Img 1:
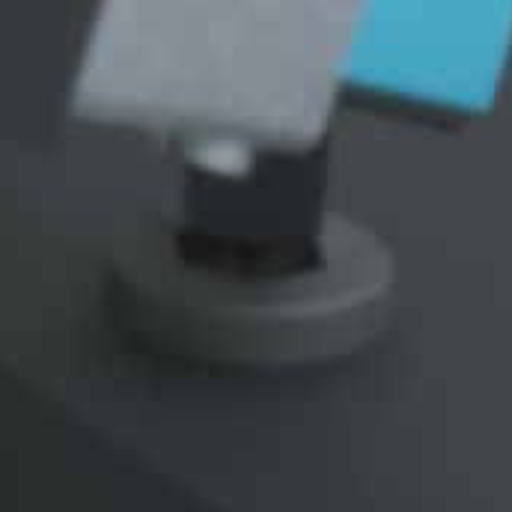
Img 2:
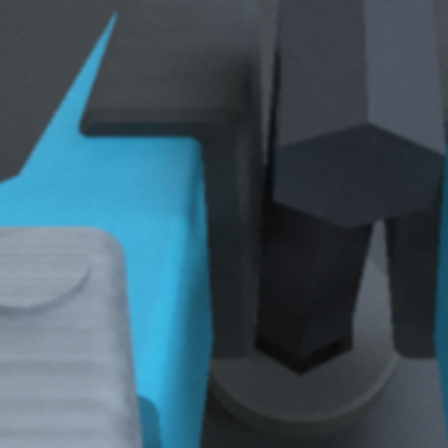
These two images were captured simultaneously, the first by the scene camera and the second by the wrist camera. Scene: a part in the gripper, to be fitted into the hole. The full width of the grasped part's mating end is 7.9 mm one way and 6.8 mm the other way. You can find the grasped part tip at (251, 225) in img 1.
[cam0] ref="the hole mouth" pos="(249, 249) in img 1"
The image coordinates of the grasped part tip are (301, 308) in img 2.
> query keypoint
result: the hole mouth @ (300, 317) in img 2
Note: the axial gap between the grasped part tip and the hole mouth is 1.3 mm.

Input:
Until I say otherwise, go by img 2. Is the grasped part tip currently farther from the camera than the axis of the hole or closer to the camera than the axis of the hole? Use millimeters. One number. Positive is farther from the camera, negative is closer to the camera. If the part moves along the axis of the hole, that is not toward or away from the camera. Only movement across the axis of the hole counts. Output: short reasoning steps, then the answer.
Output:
Img 2: lower end at (301, 308), hole at (300, 317)
Img 1: lower end at (251, 225), hole at (249, 249)
Let g be the gap along the axis, d the offset away from img 2's camera, and s the offset to the right in img 2
s ≈ -0.1 mm
In img 2 it looks 0.7 mm out along the axis: 0.46 g + 0.89 d = 0.7
In img 1 it looks 1.3 mm out along the axis: 0.92 g + 0.21 d - 0.34 s = 1.3
Solving: g = 1.4 mm, d = 0.1 mm
Answer: 0.1

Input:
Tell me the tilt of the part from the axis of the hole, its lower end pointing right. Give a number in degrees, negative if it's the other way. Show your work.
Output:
Lower end at (301, 308)
30 mm back along its center line: (343, 31)
If it were straight, that would be at (343, 31)
The difference has a component of 0.0 px right
At about 19.26 px/mm, that's 0.0 / 19.26 = 0.0 mm
Its upper end leans asin(0.0 / 30) = 0° that way
Answer: 0
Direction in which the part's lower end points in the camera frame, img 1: [-0.08, 0.95, 0.31]
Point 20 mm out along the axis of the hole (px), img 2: (325, 158)
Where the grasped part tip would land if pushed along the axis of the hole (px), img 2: (299, 317)
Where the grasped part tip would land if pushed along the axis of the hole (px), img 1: (249, 249)
